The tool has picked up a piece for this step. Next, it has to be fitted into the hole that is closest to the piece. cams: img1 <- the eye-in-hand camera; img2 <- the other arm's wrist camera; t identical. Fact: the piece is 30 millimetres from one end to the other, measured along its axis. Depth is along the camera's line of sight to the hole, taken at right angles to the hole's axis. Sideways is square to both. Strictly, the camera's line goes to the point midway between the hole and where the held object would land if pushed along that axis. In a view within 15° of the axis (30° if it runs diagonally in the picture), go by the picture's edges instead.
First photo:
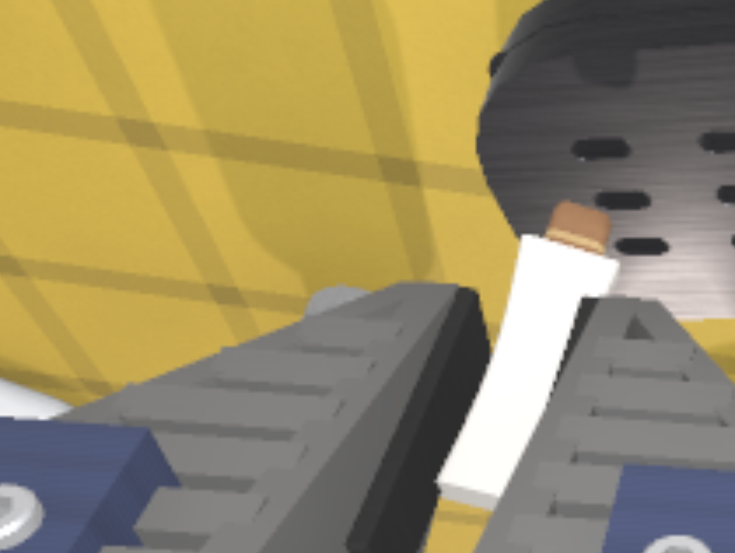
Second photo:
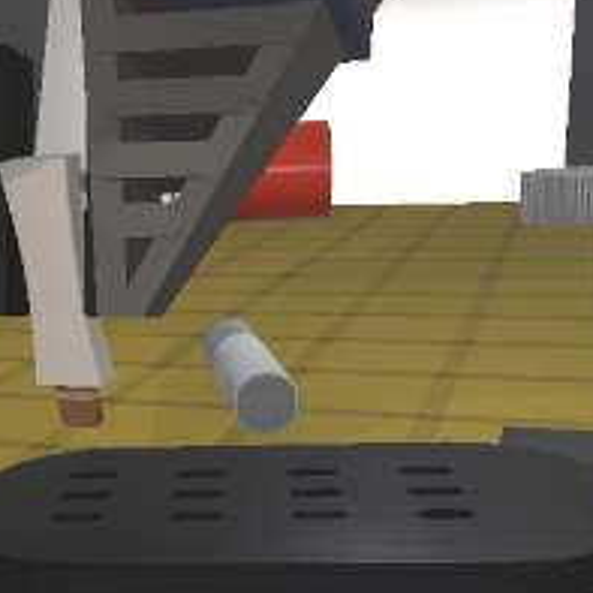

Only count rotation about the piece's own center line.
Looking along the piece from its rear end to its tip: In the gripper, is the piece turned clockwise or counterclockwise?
Clockwise
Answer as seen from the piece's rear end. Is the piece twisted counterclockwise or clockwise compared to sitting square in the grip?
Clockwise
